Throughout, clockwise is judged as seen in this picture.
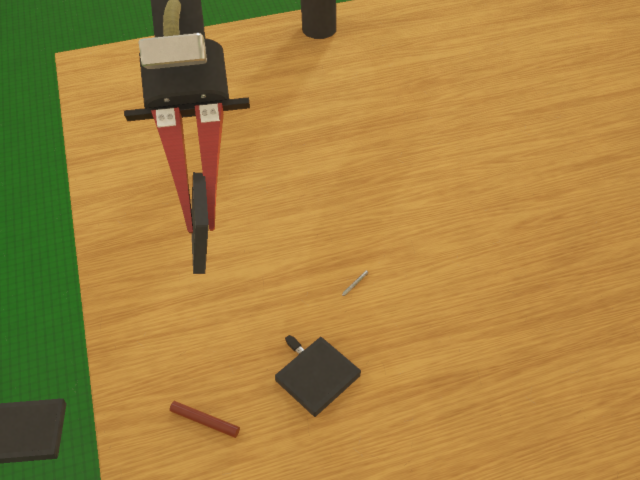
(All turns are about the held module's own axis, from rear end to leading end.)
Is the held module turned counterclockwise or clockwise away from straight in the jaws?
clockwise
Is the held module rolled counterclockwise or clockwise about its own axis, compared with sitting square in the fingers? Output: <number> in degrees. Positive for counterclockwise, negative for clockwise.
-10
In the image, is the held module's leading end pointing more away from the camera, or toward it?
toward
